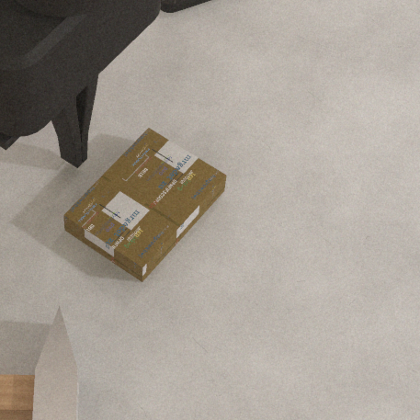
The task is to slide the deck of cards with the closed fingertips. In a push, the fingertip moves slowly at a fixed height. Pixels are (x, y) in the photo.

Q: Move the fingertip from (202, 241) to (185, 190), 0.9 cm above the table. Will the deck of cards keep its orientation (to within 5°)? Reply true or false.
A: false
